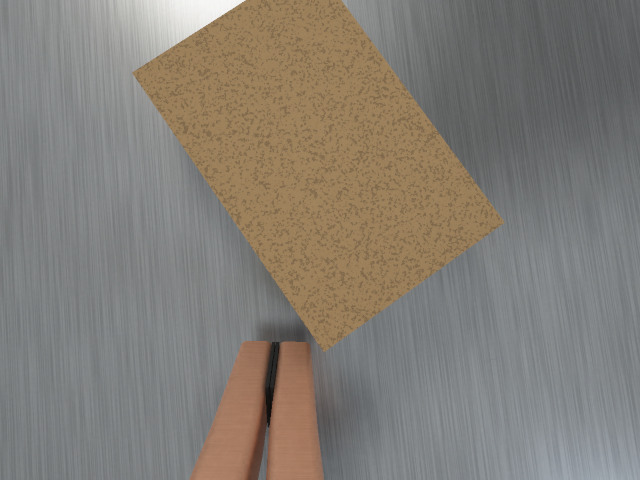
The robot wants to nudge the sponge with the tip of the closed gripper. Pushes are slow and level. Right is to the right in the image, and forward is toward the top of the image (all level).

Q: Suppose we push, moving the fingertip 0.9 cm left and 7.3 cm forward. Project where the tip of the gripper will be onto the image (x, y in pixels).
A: (248, 115)

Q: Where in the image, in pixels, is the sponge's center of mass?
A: (316, 160)

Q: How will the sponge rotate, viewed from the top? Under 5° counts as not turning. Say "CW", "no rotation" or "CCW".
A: CW

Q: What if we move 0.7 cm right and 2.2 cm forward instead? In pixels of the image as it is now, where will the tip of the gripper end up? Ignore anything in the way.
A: (300, 284)

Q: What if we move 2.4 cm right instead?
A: (358, 360)

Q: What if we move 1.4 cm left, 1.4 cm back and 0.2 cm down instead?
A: (227, 408)

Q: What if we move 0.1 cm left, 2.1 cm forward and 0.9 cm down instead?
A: (275, 286)
